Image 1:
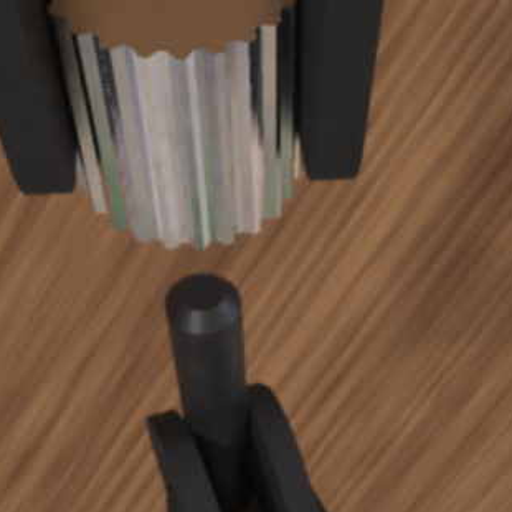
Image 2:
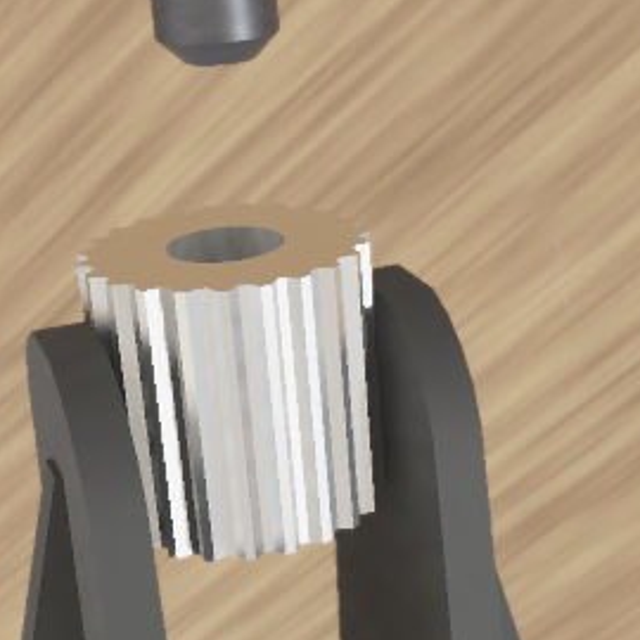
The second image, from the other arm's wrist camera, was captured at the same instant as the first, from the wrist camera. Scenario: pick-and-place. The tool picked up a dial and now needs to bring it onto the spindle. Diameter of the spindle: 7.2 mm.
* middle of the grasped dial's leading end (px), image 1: (189, 164)
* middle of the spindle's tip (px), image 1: (202, 293)
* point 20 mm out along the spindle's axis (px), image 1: (182, 118)
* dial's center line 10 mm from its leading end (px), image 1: (178, 59)
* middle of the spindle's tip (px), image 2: (220, 59)
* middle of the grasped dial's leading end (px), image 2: (224, 243)
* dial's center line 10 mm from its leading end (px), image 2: (239, 390)
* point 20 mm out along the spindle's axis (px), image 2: (255, 378)
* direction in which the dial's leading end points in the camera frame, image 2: [-0.04, -0.94, -0.34]
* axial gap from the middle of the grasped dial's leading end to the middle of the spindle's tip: 12.1 mm
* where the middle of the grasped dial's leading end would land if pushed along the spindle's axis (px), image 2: (203, 51)
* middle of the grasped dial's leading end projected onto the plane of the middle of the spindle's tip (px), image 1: (200, 263)
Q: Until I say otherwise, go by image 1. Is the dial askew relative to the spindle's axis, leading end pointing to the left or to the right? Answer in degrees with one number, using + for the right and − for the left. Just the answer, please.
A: 0
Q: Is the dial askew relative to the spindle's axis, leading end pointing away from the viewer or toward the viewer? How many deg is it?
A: 1 degree toward
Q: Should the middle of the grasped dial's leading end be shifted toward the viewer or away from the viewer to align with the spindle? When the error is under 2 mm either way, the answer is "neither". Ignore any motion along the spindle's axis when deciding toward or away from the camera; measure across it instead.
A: toward
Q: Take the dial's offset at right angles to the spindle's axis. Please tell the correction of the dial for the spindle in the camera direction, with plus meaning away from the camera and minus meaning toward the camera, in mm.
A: -3.4 mm
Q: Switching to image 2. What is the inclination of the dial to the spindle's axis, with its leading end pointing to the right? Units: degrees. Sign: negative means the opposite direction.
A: 1
